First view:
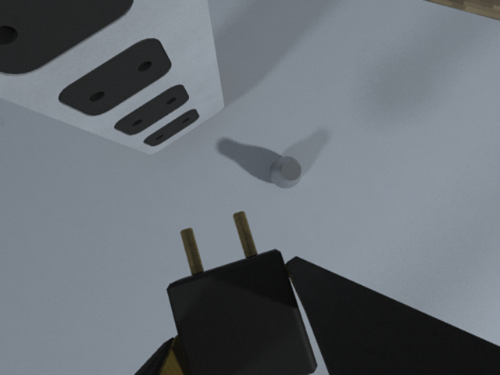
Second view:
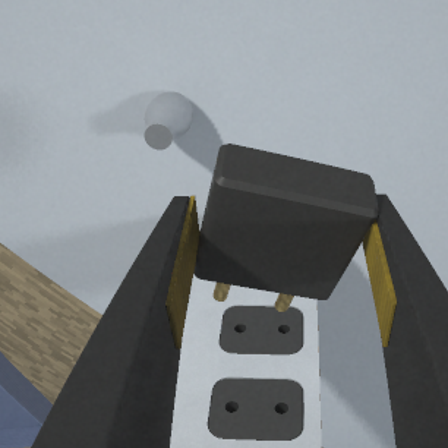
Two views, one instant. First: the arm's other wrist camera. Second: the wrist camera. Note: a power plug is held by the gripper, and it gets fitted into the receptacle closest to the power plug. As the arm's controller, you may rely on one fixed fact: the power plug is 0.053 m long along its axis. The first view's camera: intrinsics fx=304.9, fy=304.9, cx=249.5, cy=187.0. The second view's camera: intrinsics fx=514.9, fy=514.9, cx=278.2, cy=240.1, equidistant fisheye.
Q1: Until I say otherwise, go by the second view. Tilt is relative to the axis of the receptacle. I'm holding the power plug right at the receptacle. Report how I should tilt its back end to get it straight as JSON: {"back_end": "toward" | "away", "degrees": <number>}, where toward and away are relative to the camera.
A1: {"back_end": "away", "degrees": 12.6}
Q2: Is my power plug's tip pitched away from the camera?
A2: Yes.
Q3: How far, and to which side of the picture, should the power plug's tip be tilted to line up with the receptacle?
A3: 14.5° to the right
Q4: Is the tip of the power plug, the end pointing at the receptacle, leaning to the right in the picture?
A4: No
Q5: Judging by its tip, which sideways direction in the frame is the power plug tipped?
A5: Left
